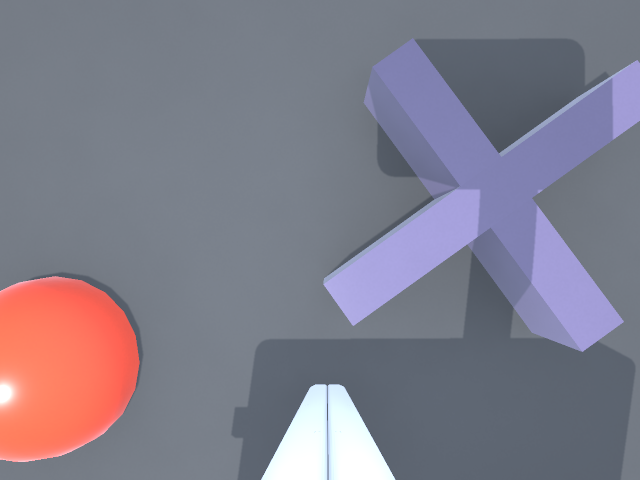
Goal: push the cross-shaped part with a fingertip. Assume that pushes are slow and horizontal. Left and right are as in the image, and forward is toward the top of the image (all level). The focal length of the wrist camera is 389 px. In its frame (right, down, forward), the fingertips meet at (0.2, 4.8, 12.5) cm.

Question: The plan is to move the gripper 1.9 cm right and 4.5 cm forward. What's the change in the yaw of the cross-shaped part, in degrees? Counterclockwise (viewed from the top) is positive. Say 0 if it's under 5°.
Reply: -14

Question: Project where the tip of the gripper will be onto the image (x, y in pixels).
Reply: (386, 248)

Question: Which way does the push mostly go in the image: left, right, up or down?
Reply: up

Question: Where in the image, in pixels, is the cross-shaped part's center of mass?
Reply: (477, 198)

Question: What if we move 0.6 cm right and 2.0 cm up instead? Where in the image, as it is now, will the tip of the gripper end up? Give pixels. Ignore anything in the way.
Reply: (349, 414)

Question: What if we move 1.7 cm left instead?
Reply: (273, 388)

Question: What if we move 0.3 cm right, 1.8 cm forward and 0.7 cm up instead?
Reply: (338, 336)
